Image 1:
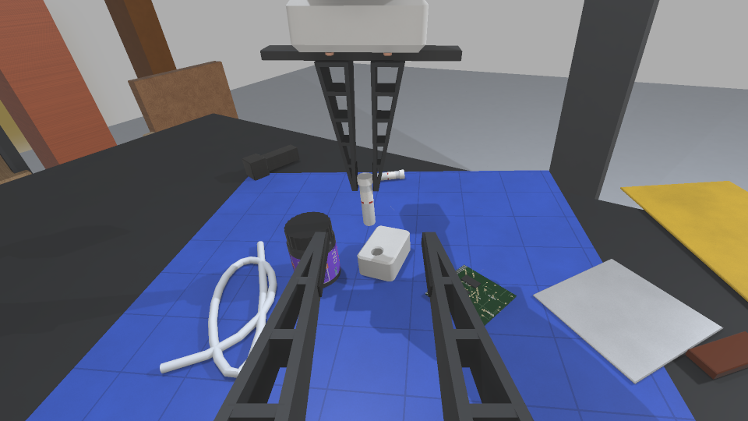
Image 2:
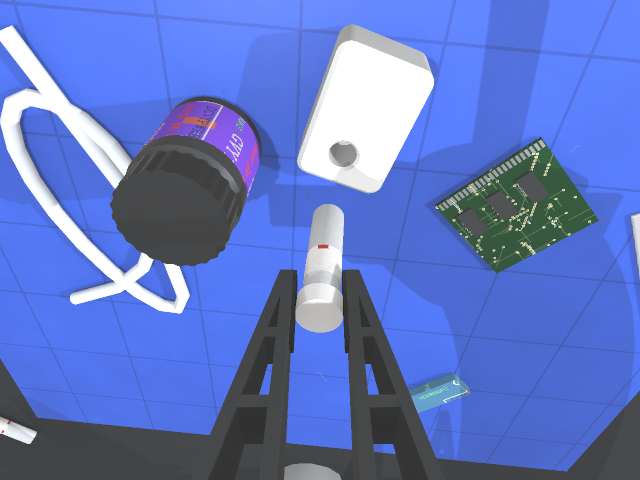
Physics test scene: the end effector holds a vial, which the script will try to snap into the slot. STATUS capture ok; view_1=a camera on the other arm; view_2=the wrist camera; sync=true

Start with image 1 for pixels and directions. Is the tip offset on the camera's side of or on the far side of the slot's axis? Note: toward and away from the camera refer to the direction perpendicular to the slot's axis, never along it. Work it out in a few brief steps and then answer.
Image 1: tip at (369, 222), slot at (376, 250)
Image 2: tip at (328, 215), slot at (342, 156)
Let g be the gap along the axis, d the offset away from image 1's camera, and s the offset to the right in image 1
s ≈ -3.5 mm
In image 1 it looks 23.2 mm out along the axis: 0.78 g + 0.63 d = 23.2
In image 2 it looks 18.6 mm out along the axis: 0.48 g - 0.87 d - 0.15 s = 18.6
Solving: g = 32.2 mm, d = -3.0 mm
=> Camera's side
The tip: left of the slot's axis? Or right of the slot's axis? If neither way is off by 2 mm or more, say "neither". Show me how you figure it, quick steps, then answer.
Tip at (369, 222), slot at (376, 250)
Gap along the axis ≈ 32.5 mm
Pushed straight in, it lands at (372, 253)
Its miss has a component of 4.0 px left
Scale that way ≈ 1.15 px/mm
Offset = 4.0 / 1.15 = 3.5 mm
=> Left
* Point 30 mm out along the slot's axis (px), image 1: (373, 222)
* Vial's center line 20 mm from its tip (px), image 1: (367, 201)
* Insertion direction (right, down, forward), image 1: [0.08, 0.83, 0.55]
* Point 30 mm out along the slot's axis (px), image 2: (339, 202)
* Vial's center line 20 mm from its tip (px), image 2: (324, 256)
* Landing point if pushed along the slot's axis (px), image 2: (333, 164)
